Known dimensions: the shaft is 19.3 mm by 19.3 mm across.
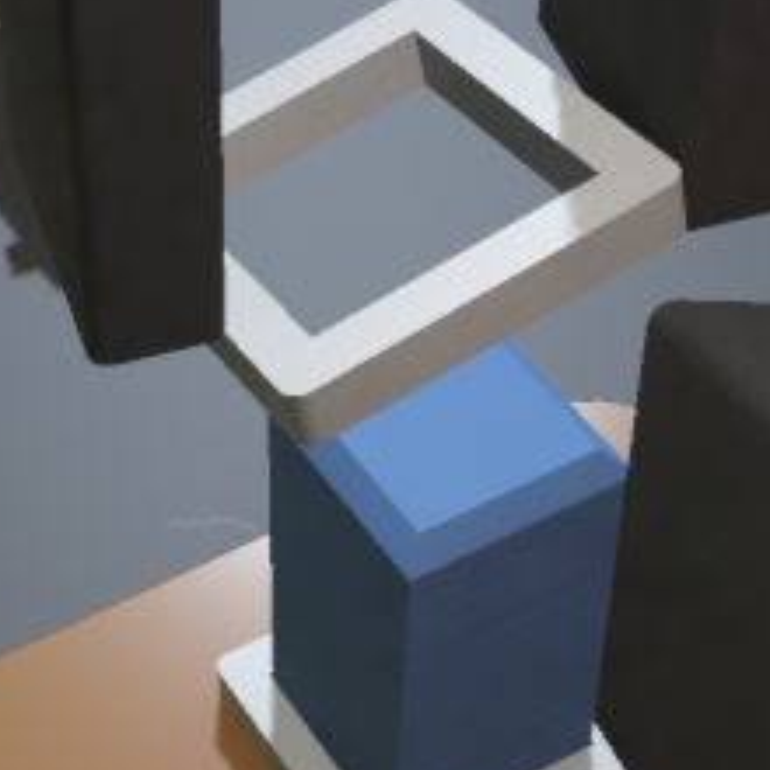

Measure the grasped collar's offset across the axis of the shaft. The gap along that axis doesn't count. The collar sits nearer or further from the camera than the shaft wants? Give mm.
Nearer, 8.1 mm.
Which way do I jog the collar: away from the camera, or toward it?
away
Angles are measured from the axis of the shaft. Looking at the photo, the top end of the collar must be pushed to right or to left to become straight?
right
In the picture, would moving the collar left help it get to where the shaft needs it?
No
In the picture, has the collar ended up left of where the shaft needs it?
Yes
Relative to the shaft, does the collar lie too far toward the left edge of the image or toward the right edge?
It lies too far toward the left edge.
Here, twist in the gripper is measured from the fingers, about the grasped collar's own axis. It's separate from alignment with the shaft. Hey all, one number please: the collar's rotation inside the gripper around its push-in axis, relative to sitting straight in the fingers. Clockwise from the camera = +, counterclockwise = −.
-13°
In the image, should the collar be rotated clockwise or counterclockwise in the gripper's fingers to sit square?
clockwise
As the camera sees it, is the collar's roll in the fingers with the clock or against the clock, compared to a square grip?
against the clock
